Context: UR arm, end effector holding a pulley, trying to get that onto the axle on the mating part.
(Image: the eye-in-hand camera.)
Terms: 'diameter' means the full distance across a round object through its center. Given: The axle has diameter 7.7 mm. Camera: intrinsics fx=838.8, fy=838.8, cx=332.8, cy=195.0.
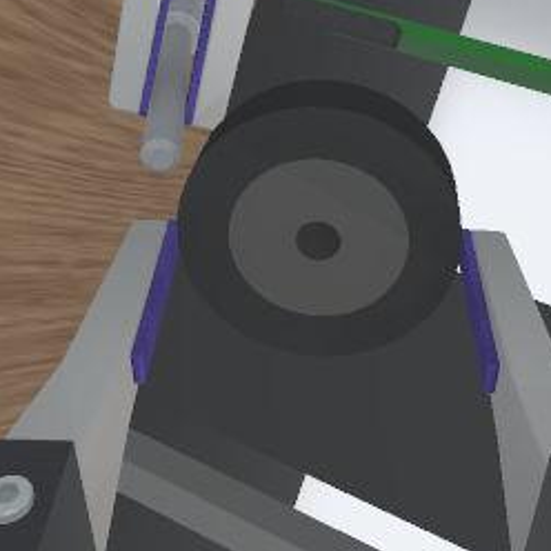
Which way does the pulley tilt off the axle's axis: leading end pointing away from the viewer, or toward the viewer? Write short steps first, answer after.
If it were straight, the pulley would be seen about 35° from end-on
It's seen about 28° from end-on
Its back end leans 35 - 28 = 7° toward the viewer, so its leading end points away from the viewer
Answer: away
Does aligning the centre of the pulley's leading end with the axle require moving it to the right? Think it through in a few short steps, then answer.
Leading end at [324, 203], axle at [160, 159]
Gap along the axis ≈ 5.3 mm
Pushed straight on, it lands at [321, 189]
Its miss has a component of 160.8 px to the right
Scale that way ≈ 5.1 px/mm
Offset = 160.8 / 5.1 = 31.5 mm
Answer: no
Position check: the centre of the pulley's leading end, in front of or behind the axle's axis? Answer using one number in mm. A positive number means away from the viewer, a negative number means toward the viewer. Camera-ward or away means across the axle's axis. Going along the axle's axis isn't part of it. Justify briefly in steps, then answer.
Leading end at [324, 203], axle at [160, 159]
Gap along the axis ≈ 5.3 mm
Pushed straight on, it lands at [321, 189]
Its miss has a component of 32.6 px away from the viewer
Scale that way ≈ 4.29 px/mm
Offset = 32.6 / 4.29 = 7.6 mm
Answer: 7.6
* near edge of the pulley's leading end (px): [330, 78]
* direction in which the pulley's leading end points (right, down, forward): [0.07, -0.45, 0.89]
